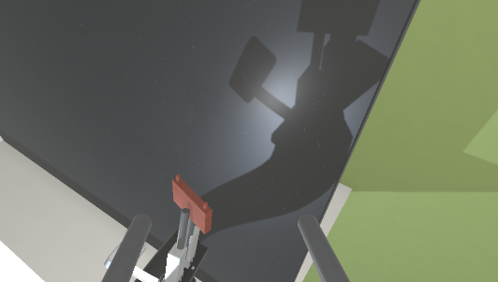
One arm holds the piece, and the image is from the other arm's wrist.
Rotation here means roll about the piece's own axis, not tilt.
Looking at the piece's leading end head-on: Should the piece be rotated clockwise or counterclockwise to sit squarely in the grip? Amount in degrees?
counterclockwise, 27°
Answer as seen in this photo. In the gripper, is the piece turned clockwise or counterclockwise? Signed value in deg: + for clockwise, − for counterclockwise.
27
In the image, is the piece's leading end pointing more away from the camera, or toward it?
toward
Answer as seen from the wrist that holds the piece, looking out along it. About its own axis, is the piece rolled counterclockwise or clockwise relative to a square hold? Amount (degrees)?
counterclockwise, 27°
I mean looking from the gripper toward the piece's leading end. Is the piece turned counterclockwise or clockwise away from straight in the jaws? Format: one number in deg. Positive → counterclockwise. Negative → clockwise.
27
